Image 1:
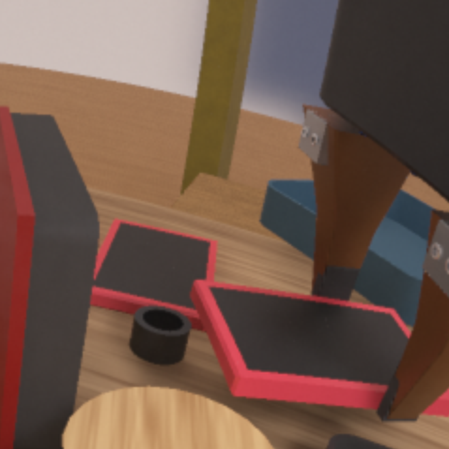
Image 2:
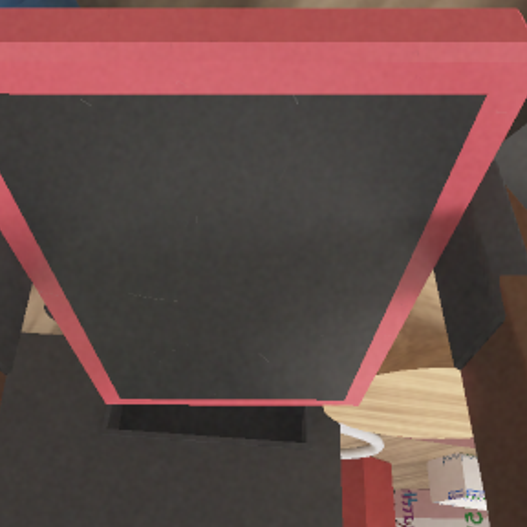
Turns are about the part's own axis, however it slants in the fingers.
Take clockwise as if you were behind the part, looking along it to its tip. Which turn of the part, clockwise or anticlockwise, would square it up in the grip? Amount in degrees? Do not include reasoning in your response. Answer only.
0.1 deg clockwise
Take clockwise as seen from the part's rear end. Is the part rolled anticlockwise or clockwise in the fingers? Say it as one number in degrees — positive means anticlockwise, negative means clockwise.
+0.1
